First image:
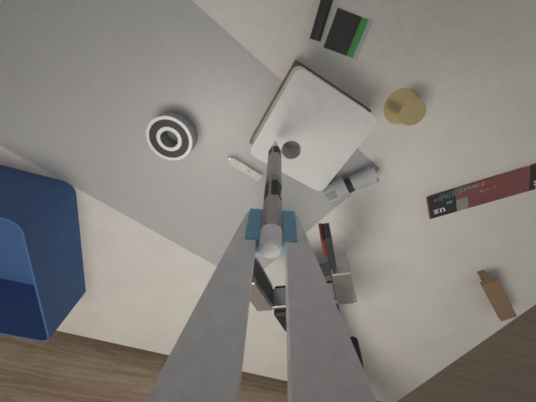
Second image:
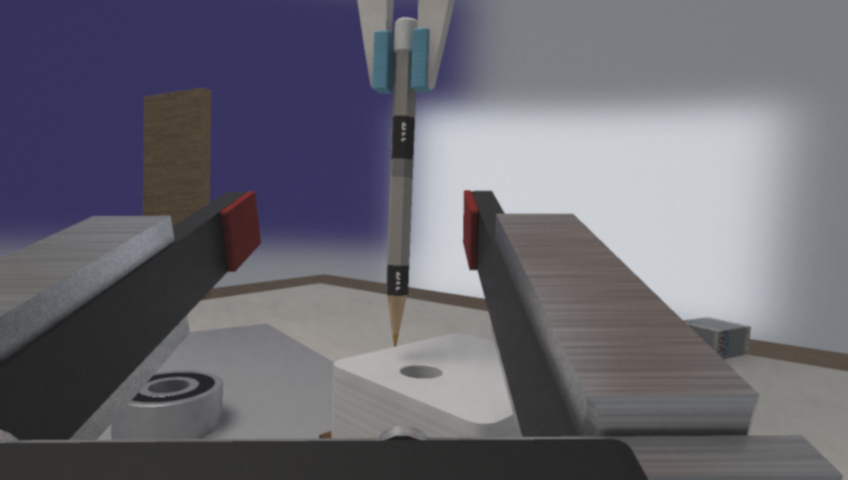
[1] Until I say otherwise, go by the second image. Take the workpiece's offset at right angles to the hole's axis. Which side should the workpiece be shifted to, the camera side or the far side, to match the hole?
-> The camera side, 13.3 mm.
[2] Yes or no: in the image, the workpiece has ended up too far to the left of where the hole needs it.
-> Yes
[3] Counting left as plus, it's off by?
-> 11.3 mm
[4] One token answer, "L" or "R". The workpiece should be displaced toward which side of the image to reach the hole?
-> R
